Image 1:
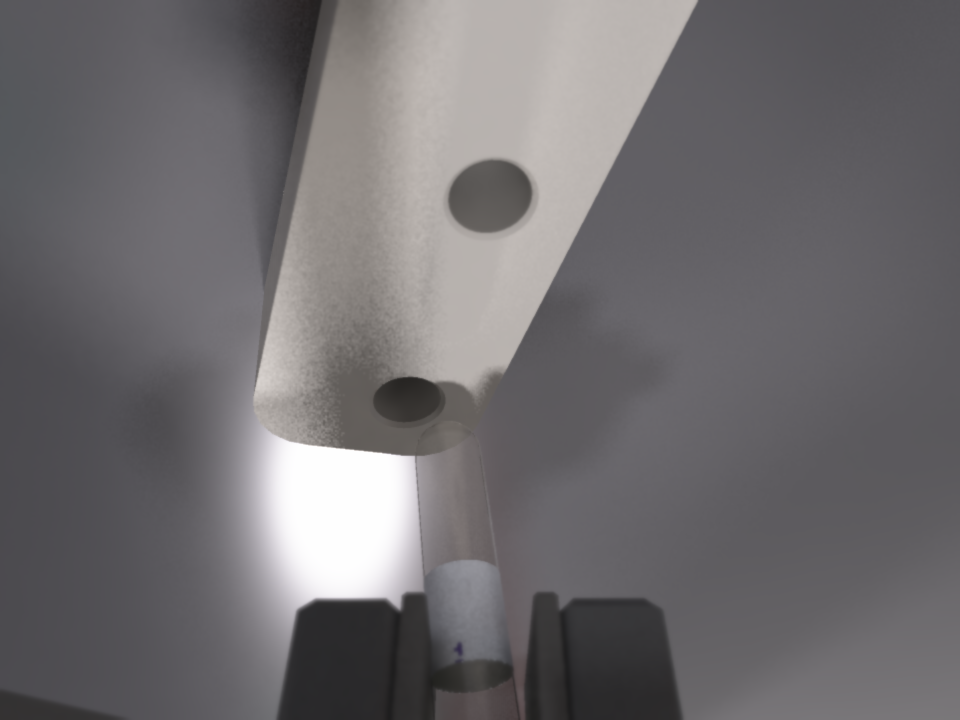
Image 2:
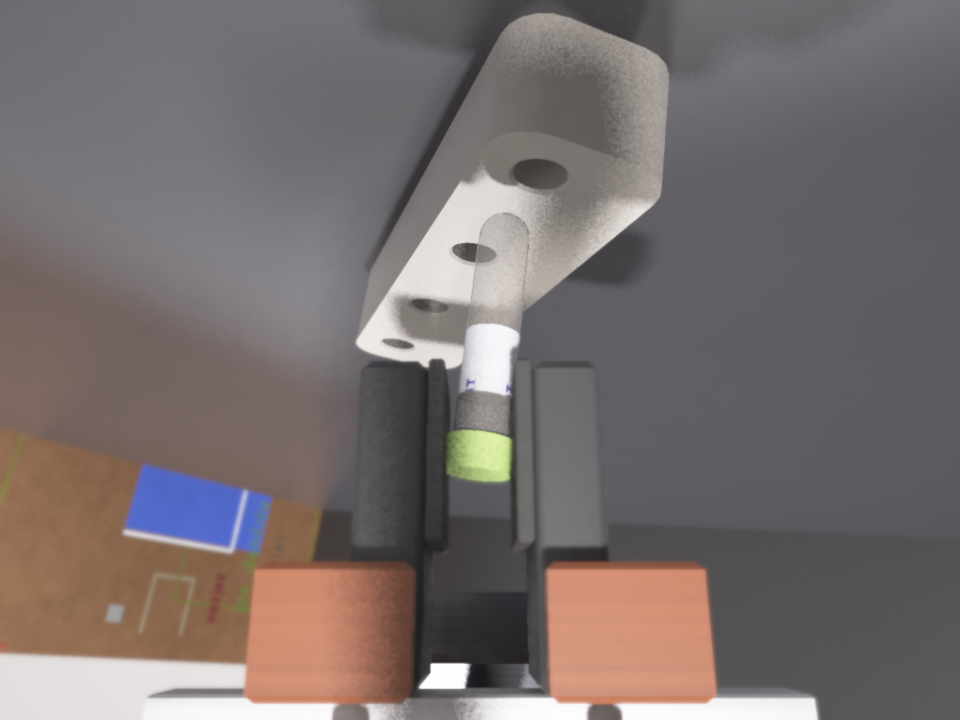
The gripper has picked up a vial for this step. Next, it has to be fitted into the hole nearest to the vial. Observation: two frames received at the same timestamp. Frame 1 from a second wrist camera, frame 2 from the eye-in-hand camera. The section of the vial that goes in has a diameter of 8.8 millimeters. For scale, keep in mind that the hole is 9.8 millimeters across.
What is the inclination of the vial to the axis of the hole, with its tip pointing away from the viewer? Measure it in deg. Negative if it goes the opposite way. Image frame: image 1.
-0.9

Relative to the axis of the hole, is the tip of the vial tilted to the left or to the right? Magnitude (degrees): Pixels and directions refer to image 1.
1.2° right

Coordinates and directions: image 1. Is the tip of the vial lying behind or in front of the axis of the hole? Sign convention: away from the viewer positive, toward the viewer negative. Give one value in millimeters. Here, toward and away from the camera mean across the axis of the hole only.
-2.0

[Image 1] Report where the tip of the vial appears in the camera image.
(445, 428)

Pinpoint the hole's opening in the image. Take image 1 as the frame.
(407, 403)

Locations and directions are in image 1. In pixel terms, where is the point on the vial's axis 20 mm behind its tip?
(459, 561)

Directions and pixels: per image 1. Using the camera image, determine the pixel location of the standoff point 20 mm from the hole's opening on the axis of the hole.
(418, 522)

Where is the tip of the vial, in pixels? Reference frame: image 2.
(507, 216)

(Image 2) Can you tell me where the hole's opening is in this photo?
(539, 177)

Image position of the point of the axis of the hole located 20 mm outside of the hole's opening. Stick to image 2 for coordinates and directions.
(526, 281)

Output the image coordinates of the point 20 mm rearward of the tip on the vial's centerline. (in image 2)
(494, 321)

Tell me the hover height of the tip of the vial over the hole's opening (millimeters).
7.2

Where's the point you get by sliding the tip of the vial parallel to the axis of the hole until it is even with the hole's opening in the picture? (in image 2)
(512, 180)

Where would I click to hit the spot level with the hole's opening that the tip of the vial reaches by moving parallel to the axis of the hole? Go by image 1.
(439, 389)

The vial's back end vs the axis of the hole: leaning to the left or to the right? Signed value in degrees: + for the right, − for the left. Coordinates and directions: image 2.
1.1
